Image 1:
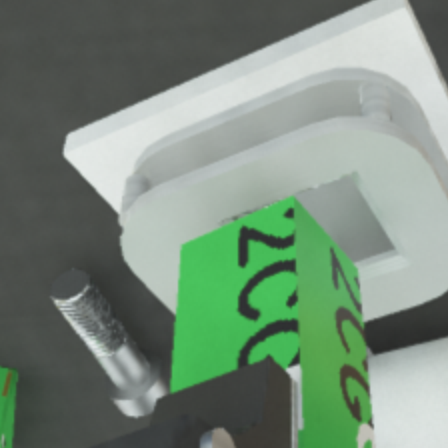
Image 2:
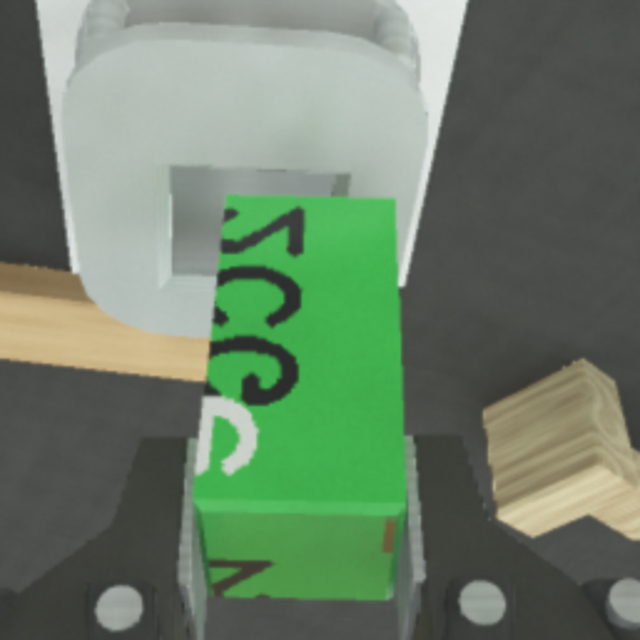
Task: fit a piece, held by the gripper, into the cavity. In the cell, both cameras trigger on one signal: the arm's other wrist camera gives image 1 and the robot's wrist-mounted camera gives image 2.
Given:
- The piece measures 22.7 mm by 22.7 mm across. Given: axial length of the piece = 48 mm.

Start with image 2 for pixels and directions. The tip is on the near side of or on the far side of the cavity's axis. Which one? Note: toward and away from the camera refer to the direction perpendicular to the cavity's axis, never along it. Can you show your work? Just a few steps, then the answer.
Image 2: tip at (310, 248), cavity at (249, 235)
Image 1: tip at (271, 252), cavity at (318, 243)
Let g be the gap along the axis, d the offset away from image 2's camera, and s the offset to the right in image 2
s ≈ 8.9 mm
In image 2 it looks 1.5 mm out along the axis: 0.73 g + 0.68 d - 0.03 s = 1.5
In image 1 it looks 1.2 mm out along the axis: 0.74 g - 0.3 d - 0.61 s = 1.2
Solving: g = 7.0 mm, d = -4.9 mm
=> near side
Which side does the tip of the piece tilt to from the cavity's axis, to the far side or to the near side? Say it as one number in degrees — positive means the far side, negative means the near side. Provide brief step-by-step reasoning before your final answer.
If it were straight, the piece would be seen about 48° from end-on
It's seen about 48° from end-on
Its rear end leans 48 - 48 = 0°
=> 0
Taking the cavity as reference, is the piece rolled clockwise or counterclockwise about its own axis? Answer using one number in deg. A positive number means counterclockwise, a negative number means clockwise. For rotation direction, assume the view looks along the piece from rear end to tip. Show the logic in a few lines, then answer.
Across its tip, its midline runs from (237, 246) to (383, 249)
Matched to the cavity, that would run from (237, 243) to (383, 253)
So it's rolled about 4° counterclockwise
=> 4
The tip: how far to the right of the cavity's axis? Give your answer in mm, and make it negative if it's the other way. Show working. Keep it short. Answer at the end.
Tip at (310, 248), cavity at (249, 235)
Gap along the axis ≈ 7.0 mm
Pushed straight in, it lands at (310, 213)
Its miss has a component of 60.3 px right
Scale that way ≈ 6.74 px/mm
Offset = 60.3 / 6.74 = 8.9 mm
=> 8.9
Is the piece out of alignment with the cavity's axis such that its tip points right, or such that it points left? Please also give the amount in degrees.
right, 2 deg
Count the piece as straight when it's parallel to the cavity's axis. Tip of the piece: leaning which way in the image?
Right
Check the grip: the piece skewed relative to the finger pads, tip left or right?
right
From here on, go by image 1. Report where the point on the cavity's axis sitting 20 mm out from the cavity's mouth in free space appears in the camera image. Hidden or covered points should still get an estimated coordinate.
(322, 329)
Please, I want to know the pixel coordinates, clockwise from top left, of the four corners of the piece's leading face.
(188, 241), (291, 196), (350, 263), (254, 301)
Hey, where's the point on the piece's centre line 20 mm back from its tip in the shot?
(273, 346)
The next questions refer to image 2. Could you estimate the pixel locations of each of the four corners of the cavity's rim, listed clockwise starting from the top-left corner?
(168, 174), (335, 182), (321, 289), (171, 283)
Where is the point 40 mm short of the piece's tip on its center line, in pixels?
(301, 498)
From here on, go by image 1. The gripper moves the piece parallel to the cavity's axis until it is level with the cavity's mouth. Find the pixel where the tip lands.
(271, 224)
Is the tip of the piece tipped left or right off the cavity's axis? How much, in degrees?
left, 1 deg
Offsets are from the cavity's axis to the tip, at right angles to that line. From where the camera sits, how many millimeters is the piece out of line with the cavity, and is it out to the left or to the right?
8.6 mm, to the left
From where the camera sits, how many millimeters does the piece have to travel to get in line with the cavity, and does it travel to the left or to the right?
8.6 mm, to the right
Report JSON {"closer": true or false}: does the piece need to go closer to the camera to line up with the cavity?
{"closer": false}
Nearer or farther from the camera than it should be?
nearer
